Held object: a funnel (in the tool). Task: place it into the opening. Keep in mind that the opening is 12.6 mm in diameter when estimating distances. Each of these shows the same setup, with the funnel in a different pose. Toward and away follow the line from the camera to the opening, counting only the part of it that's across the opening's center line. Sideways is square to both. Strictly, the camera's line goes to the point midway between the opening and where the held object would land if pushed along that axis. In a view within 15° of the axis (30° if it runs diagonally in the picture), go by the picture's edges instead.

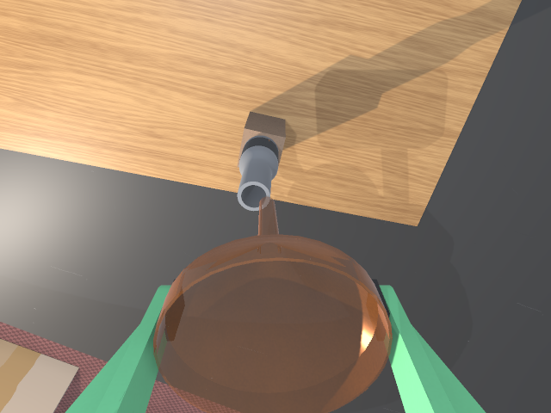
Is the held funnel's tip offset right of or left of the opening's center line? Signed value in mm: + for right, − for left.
7
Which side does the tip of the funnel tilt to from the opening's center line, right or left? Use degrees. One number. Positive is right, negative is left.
-3
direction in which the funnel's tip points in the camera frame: [-0.04, -0.47, 0.88]

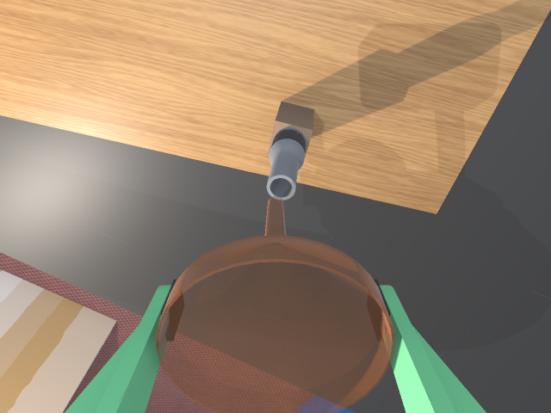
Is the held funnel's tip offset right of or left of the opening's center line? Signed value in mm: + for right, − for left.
-1
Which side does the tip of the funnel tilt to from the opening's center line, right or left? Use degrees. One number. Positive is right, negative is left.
-5
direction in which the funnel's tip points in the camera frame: [0.00, -0.47, 0.88]

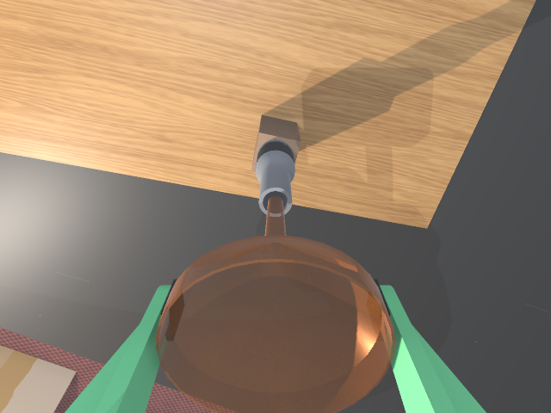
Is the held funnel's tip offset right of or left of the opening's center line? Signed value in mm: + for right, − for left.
0
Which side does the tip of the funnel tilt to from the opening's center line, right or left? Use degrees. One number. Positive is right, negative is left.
0
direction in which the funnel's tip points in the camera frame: [0.00, -0.47, 0.88]

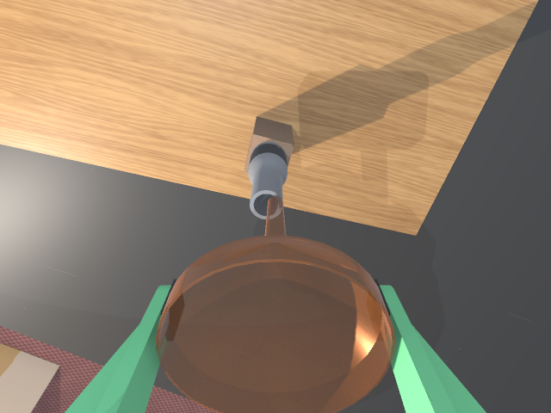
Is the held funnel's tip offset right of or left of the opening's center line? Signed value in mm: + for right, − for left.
4
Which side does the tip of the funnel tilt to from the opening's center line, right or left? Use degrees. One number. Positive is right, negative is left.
0
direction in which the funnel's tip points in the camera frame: [0.00, -0.47, 0.88]

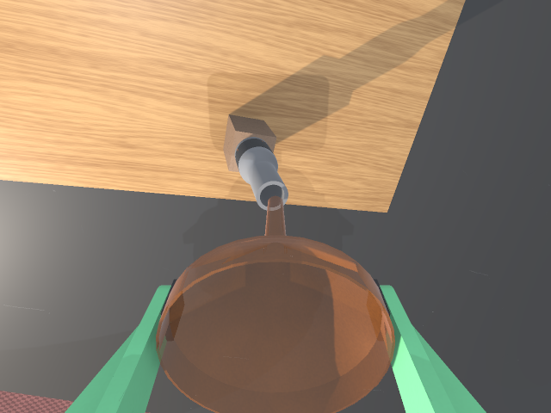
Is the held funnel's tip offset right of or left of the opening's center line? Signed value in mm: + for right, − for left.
0
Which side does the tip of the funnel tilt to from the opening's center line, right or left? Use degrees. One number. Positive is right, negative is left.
11
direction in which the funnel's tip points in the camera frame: [0.00, -0.47, 0.88]

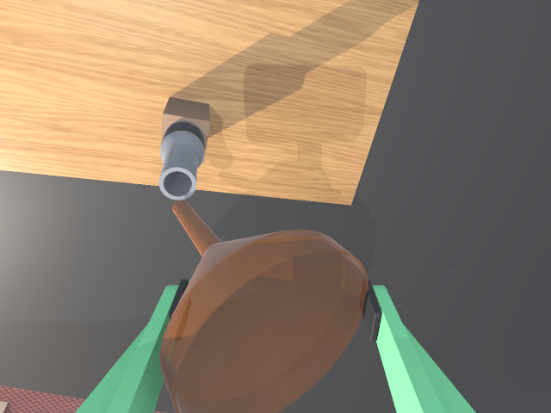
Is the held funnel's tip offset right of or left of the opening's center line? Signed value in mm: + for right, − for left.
2
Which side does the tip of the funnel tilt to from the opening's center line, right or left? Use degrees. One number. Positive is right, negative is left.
-22
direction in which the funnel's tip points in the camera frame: [-0.53, -0.44, 0.73]

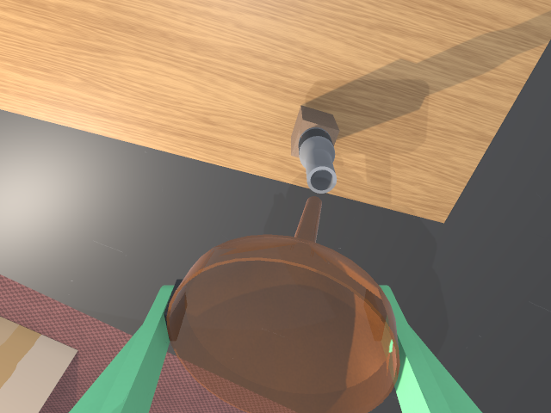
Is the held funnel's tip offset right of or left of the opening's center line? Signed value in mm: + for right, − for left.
-6
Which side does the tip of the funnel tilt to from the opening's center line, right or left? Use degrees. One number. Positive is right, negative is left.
10
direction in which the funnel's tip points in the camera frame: [0.21, -0.47, 0.86]

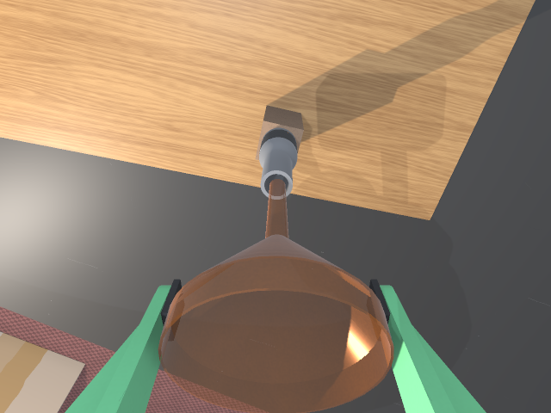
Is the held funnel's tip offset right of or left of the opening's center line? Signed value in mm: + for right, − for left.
0
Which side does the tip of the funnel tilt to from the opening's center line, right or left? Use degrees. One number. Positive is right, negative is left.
-1
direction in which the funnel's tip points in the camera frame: [0.01, -0.60, 0.80]
